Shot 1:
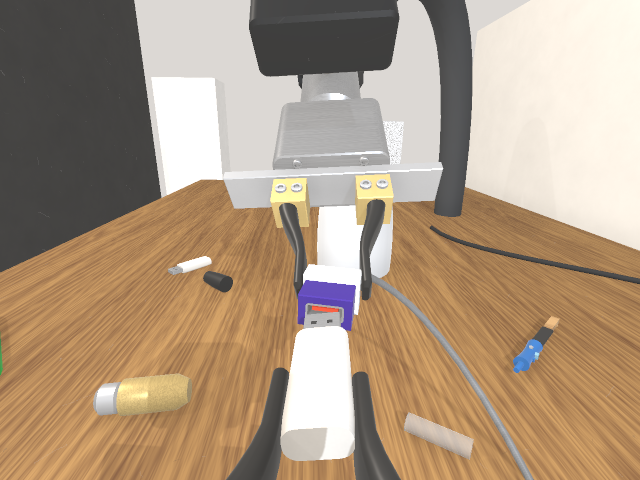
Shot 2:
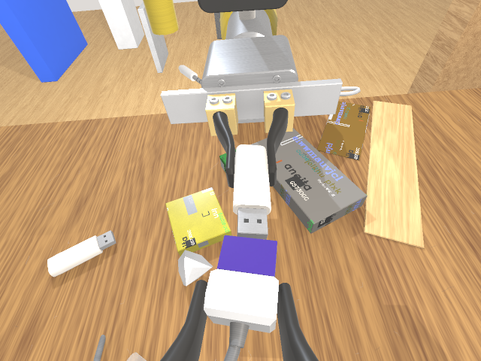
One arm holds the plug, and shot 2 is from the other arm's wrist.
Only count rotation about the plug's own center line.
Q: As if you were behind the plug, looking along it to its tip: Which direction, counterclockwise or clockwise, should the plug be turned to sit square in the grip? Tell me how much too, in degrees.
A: clockwise, 9 degrees
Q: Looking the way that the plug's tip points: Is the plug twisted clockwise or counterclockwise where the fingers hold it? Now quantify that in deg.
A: counterclockwise, 9 degrees
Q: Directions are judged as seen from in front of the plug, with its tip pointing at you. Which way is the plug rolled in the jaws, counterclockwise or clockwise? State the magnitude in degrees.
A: clockwise, 9 degrees
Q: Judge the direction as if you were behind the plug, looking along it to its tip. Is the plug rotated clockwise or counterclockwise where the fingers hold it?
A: counterclockwise
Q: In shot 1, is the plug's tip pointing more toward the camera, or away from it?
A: away
